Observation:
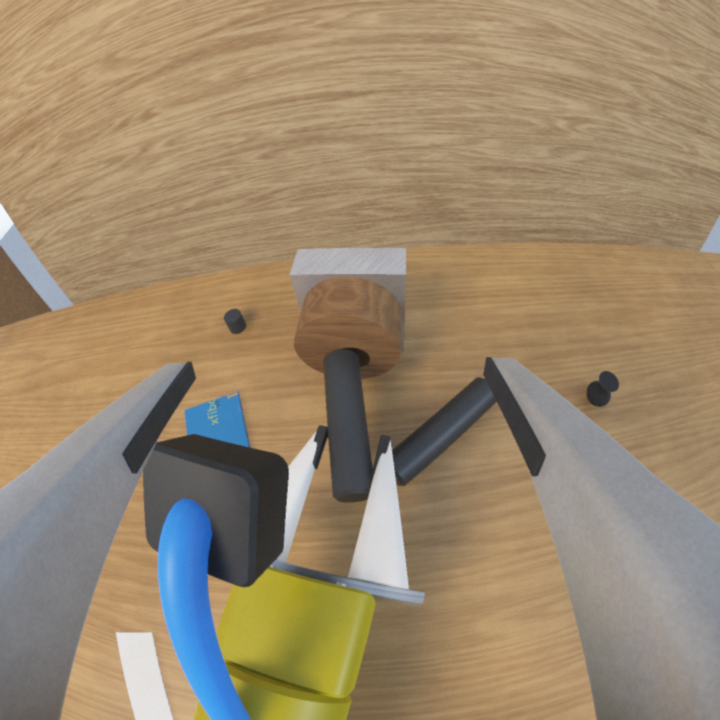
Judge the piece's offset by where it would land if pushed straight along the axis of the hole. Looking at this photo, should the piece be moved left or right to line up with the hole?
It should be moved right.
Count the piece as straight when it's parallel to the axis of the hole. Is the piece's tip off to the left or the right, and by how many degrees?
The left, 11°
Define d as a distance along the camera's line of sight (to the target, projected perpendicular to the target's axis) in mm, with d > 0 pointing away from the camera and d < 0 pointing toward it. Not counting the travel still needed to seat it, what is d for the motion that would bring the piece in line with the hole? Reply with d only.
2.6
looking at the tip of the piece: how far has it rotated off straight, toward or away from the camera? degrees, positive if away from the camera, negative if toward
+3°
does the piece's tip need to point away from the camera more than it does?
no
